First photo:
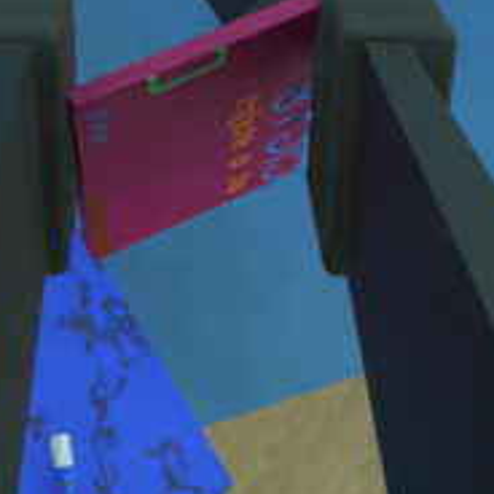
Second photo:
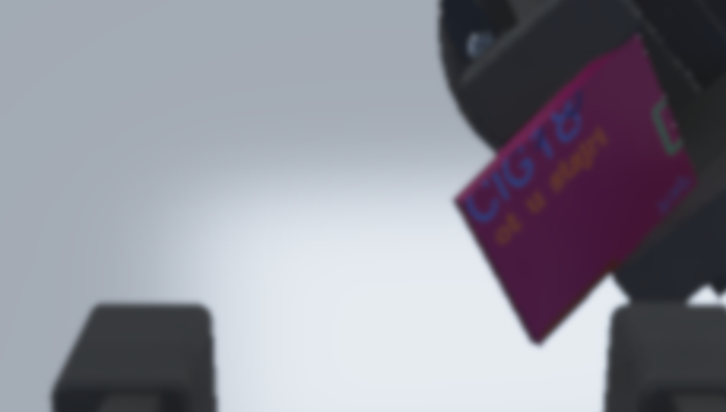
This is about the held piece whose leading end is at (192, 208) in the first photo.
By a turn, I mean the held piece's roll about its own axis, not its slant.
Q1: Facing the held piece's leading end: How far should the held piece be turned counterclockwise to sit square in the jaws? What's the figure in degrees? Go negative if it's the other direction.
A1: 26.2
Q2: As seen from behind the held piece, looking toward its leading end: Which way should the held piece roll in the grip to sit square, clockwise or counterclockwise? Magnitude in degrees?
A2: 26.2° clockwise
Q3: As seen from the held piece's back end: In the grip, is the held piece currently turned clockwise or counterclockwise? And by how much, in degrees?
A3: 26.2° counterclockwise
